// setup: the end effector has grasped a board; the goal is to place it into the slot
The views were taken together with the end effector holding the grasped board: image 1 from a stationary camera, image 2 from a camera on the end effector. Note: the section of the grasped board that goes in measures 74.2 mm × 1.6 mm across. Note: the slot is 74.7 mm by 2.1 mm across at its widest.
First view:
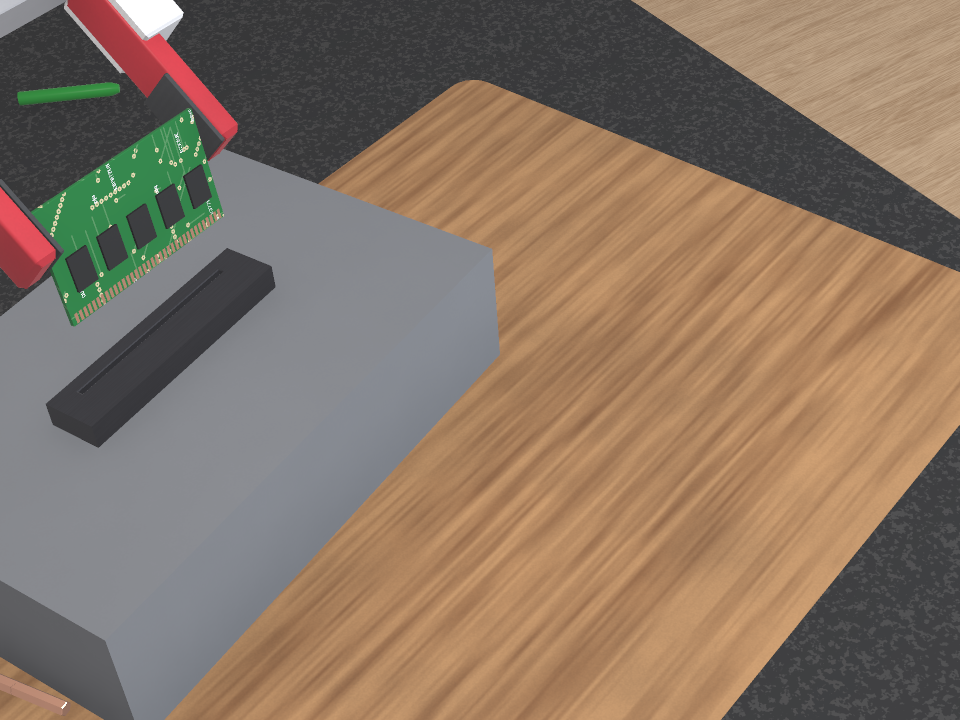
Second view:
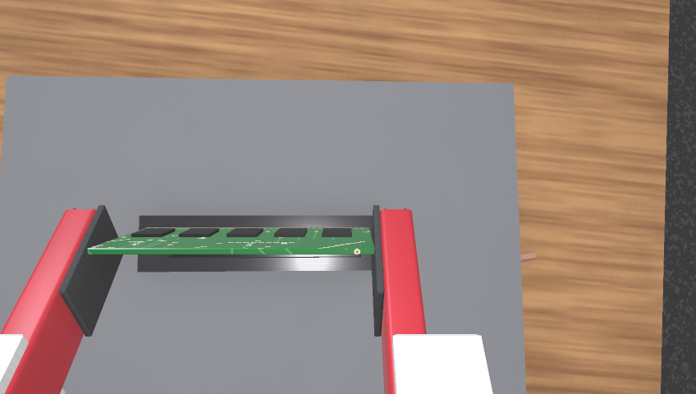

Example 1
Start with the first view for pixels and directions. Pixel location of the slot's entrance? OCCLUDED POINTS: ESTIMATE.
(153, 329)
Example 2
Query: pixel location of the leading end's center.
(151, 268)
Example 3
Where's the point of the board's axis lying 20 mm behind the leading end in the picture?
(133, 218)
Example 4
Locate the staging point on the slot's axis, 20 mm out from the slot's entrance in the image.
(141, 286)
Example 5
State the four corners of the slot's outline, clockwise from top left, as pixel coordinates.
(80, 389), (216, 271), (220, 272), (84, 391)
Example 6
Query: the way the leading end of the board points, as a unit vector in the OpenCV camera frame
[0.18, 0.81, 0.55]
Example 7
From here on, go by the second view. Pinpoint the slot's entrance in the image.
(265, 254)
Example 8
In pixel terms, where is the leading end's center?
(258, 229)
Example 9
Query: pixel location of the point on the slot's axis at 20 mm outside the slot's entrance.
(260, 253)
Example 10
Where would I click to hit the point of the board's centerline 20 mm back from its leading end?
(247, 238)
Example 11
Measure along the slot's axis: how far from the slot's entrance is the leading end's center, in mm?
32 mm
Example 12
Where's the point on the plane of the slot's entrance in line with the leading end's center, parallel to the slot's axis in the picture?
(266, 234)
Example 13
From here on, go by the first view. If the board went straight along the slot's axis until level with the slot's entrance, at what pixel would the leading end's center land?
(169, 336)
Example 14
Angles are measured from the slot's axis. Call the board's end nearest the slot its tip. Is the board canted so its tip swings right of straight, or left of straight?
Right
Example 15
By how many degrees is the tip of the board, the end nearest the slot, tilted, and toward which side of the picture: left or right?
4° to the right
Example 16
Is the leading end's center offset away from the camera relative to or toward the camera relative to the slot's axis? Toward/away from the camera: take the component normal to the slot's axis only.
Toward
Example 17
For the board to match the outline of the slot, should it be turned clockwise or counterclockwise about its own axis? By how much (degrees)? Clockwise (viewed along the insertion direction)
0 deg
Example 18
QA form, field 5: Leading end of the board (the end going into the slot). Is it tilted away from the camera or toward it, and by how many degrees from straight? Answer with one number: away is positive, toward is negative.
-11°
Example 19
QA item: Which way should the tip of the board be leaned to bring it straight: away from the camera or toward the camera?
The tip should be leaned 11° away from the camera.
